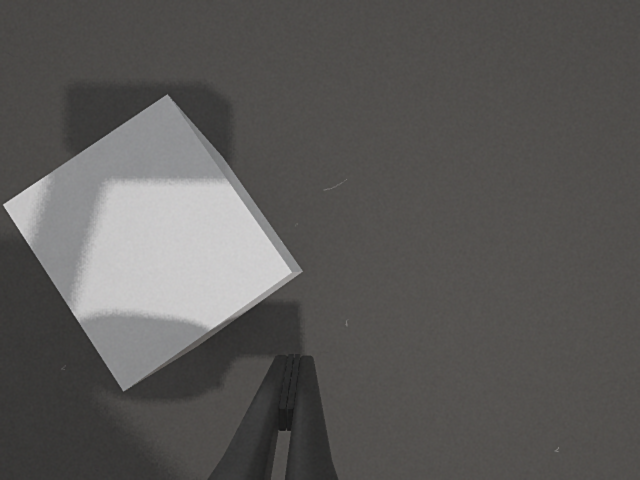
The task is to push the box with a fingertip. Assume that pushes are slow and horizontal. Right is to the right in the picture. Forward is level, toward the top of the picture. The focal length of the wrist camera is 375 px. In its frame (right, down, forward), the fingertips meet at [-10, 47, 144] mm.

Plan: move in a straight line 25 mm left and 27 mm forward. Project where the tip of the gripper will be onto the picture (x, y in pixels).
[229, 291]

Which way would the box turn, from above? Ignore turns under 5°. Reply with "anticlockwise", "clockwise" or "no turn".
no turn
